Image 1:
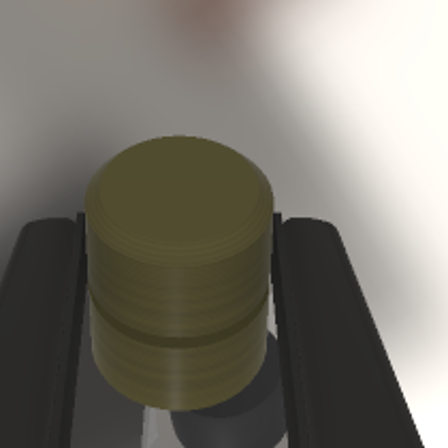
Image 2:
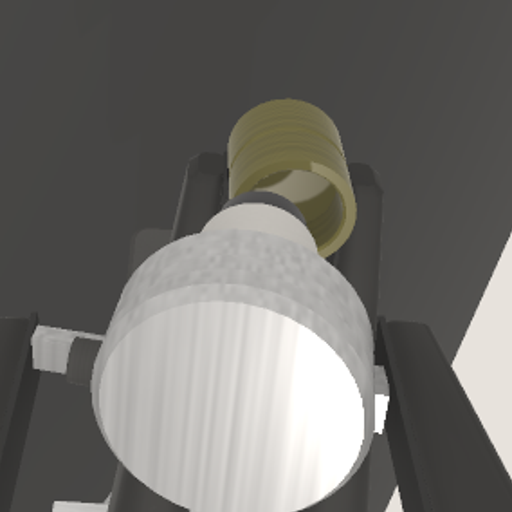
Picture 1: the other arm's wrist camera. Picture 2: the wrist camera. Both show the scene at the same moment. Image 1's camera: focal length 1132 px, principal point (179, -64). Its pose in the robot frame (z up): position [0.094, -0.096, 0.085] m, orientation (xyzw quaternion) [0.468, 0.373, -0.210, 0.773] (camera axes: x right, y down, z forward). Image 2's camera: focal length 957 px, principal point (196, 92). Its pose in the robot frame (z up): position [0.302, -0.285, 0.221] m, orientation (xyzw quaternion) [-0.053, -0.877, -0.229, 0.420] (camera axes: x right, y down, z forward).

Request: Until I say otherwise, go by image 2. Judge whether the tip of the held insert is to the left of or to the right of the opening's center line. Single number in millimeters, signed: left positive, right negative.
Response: 6
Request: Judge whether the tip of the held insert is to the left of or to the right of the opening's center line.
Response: Left
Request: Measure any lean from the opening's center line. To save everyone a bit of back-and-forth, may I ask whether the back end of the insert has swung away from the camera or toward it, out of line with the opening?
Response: Toward
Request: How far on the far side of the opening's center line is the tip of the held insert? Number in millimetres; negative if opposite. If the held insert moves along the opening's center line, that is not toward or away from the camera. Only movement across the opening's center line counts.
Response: 0
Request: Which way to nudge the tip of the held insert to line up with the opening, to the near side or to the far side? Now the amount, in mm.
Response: 0 mm
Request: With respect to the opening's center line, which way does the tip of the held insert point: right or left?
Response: Right
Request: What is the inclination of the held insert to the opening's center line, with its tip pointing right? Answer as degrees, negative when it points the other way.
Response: 7
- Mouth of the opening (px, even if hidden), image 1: (179, 337)
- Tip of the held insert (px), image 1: (222, 364)
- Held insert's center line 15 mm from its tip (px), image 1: (236, 436)
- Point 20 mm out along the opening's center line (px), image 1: (179, 445)
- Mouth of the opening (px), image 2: (293, 214)
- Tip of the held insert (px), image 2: (261, 229)
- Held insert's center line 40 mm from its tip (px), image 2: (234, 382)
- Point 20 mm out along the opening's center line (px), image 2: (303, 288)
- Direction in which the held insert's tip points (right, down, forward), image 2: [0.15, -0.36, 0.92]
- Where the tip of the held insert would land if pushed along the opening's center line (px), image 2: (260, 219)
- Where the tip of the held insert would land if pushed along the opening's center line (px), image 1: (223, 345)
